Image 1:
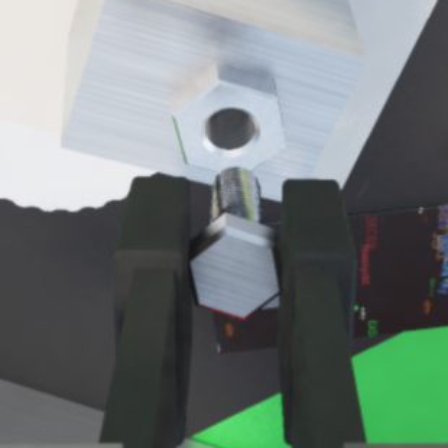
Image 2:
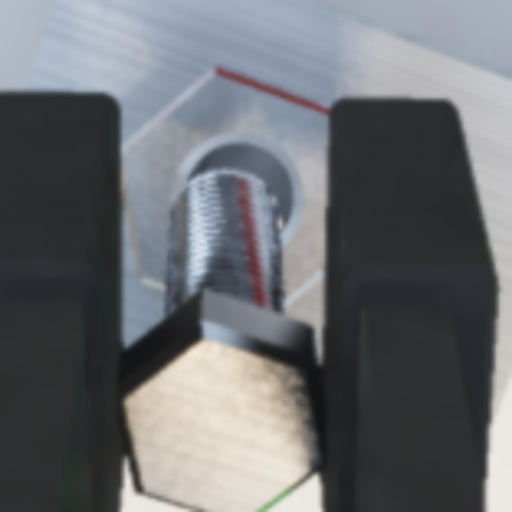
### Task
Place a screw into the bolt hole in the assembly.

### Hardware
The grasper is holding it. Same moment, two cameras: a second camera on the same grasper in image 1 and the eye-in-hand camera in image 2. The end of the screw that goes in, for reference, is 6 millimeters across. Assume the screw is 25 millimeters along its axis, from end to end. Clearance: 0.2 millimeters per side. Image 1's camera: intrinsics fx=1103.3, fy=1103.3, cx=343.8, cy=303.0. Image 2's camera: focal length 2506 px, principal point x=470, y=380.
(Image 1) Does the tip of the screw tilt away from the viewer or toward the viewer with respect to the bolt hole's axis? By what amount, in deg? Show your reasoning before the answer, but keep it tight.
If it were straight, the screw would be seen about 38° from end-on
It's seen about 20° from end-on
Its tail end leans 38 - 20 = 18° toward the viewer, so its tip points away from the viewer
Answer: Away, 18 deg
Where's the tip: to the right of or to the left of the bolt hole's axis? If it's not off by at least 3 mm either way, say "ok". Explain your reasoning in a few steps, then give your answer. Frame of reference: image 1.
Tip at x=236, y=188, bolt hole at x=230, y=132
Gap along the axis ≈ 11.9 mm
Pushed straight in, it lands at x=229, y=132
Its miss has a component of 1.1 px to the left
Scale that way ≈ 7.79 px/mm
Offset = 1.1 / 7.79 = 0.1 mm
Answer: ok
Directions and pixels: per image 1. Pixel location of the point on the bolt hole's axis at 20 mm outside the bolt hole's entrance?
x=242, y=231
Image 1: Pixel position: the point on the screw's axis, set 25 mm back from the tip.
x=235, y=274
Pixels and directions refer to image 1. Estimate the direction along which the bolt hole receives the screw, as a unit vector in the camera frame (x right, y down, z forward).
[-0.14, -0.69, 0.71]
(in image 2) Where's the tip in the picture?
x=225, y=216
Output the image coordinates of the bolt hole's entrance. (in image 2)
x=238, y=198
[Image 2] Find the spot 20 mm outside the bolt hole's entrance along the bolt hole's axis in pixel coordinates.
x=210, y=230
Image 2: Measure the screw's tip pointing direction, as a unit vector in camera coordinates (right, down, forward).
[-0.08, -0.44, 0.89]
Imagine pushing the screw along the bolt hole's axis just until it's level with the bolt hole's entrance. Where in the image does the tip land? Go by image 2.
x=241, y=198
